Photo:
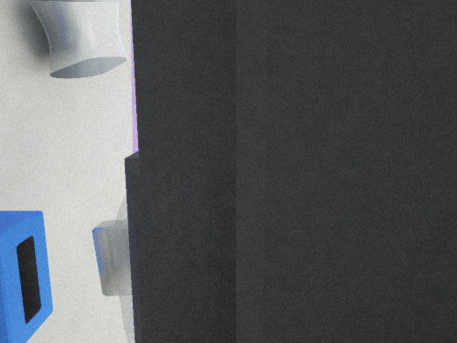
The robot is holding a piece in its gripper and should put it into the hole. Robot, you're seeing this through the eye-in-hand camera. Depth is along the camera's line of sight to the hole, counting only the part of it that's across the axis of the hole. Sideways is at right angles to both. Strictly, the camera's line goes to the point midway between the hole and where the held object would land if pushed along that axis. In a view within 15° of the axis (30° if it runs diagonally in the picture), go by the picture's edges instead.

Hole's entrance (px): (29, 279)
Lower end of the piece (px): (102, 258)
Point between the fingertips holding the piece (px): (268, 236)
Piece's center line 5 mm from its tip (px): (119, 257)
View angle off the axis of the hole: 57 degrees
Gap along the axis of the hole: 13.2 mm
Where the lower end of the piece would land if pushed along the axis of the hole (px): (53, 258)

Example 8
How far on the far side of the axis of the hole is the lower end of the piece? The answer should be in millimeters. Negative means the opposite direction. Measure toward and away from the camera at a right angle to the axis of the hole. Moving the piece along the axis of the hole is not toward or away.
8.0

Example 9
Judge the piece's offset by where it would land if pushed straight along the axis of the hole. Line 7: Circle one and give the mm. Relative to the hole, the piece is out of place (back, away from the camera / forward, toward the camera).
Back, away from the camera, 8.0 mm

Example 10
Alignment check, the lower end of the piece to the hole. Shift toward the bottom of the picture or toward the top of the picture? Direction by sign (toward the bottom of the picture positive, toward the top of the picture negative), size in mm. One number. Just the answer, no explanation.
4.8

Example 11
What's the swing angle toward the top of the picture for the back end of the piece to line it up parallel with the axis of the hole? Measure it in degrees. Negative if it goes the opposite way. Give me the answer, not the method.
-3

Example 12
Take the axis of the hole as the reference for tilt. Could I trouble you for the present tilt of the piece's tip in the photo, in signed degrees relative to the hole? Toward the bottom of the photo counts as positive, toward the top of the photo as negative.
+3°

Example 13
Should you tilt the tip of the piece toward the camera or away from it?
toward

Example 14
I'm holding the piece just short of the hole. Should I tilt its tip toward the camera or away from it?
Toward the camera.
